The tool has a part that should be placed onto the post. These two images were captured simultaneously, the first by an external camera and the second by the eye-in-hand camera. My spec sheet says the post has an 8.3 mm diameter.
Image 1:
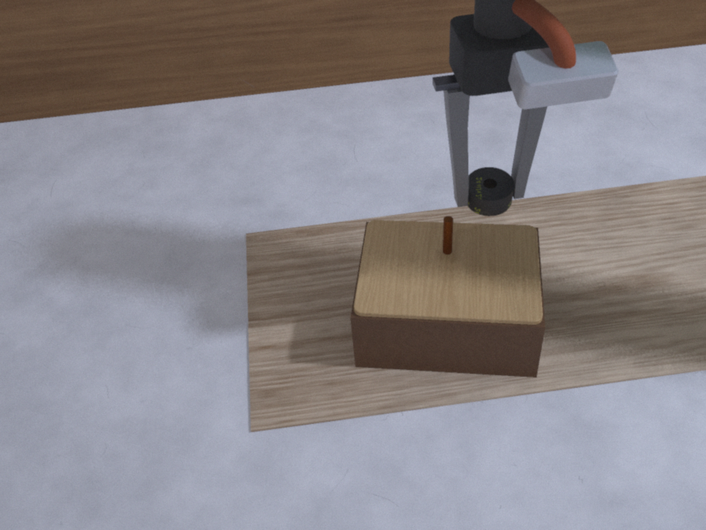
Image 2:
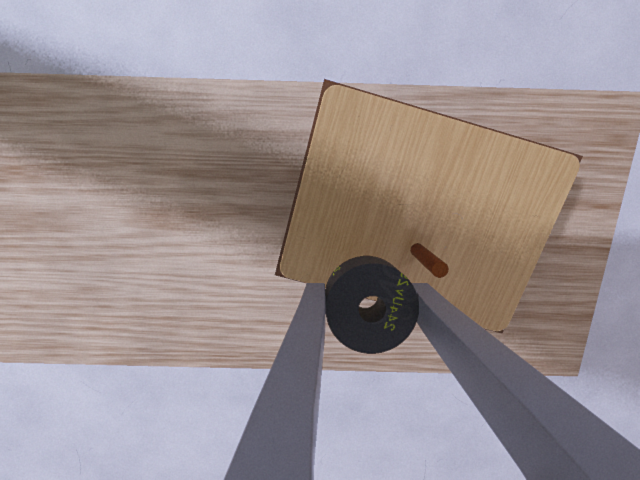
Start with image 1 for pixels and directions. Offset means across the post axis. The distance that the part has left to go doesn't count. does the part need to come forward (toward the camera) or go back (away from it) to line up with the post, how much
forward, 21.2 mm
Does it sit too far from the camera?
Yes.
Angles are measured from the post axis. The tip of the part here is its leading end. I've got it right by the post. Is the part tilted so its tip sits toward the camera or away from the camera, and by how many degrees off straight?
Tip away from the camera, 6.2°
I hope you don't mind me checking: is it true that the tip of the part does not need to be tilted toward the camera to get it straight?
No
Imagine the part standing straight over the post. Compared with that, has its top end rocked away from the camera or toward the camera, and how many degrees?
Toward the camera, 6.2 degrees.
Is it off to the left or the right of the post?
right
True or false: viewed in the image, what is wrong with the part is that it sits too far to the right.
True
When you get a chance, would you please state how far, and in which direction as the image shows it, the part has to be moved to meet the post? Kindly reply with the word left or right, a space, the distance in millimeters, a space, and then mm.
left 32.3 mm
